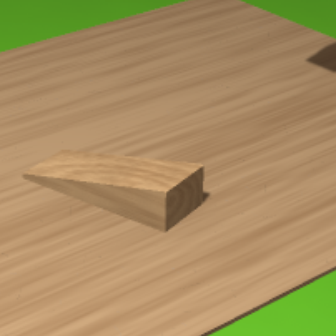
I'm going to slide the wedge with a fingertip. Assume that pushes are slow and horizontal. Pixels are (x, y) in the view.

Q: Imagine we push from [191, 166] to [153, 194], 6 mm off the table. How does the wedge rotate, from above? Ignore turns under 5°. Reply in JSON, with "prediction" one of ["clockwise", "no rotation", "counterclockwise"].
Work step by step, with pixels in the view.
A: In the view, it goes mostly left.
The center of mass is at [129, 184].
The push's line passes below the center of mass.
Pushing left, below the center of mass, turns it clockwise.
Answer: {"prediction": "clockwise"}
